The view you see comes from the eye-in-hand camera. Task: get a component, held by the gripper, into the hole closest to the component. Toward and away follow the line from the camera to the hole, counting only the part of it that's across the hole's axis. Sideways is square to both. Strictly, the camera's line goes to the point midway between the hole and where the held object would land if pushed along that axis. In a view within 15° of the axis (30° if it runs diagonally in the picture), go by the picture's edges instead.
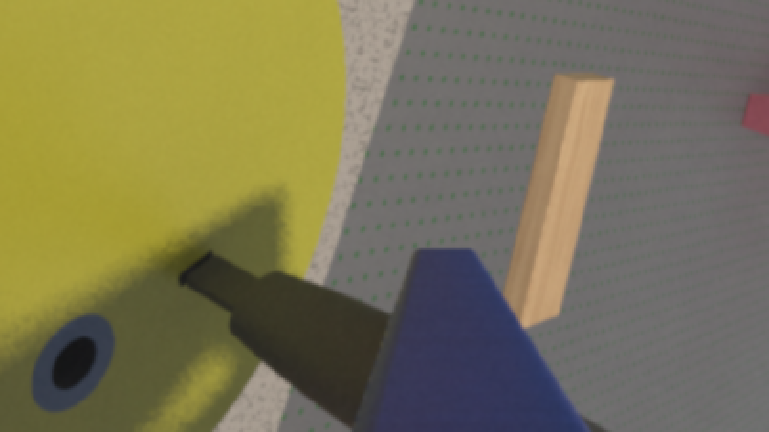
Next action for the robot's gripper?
It's lined up and straight, so guide it straight in.
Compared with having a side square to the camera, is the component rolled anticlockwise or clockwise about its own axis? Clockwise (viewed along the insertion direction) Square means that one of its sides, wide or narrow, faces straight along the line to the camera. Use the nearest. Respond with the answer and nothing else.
Clockwise
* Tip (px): (201, 270)
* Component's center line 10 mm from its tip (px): (283, 317)
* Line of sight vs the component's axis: 52°
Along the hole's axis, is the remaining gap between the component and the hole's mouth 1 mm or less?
Yes
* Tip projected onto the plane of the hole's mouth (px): (197, 267)
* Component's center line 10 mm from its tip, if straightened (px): (283, 317)
